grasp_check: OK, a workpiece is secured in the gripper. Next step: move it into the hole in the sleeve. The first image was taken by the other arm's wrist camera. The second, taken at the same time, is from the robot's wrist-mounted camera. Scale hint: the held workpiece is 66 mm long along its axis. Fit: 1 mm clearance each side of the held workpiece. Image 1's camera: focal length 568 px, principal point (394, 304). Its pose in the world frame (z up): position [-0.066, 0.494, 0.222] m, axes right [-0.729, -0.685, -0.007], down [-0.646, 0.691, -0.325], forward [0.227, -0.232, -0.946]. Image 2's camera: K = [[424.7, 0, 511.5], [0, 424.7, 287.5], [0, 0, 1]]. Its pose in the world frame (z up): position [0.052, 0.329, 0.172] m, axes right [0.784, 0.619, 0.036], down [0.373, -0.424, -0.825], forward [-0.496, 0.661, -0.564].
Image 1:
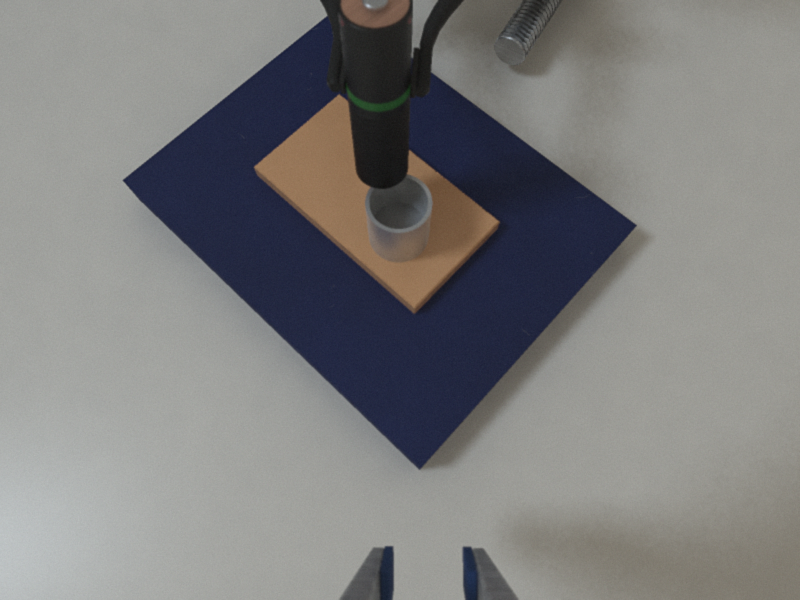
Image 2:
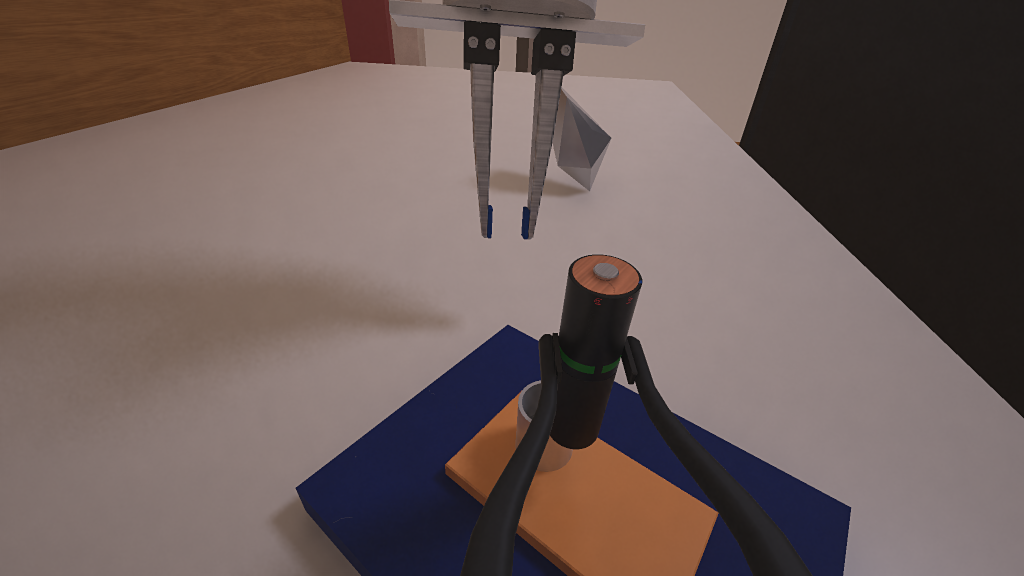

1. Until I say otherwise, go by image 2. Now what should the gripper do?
Swing the workpiece's tail end 4° to the far side, pivoting on its tip. Shift the workpiece 9 mm left and 10 mm to the far side. Then push it straight in.

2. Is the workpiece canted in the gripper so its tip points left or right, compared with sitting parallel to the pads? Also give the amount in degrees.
0°
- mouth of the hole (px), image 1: (398, 202)
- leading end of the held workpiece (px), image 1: (381, 167)
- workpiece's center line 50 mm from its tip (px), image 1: (377, 52)
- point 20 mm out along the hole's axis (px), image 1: (398, 170)
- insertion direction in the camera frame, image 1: [0.01, 0.32, 0.95]
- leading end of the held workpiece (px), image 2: (572, 425)
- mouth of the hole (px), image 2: (549, 403)
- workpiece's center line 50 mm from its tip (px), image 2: (595, 318)
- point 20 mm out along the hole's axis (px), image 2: (554, 364)
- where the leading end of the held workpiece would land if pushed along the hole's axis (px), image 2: (571, 430)
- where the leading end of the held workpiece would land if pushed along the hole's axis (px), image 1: (382, 171)
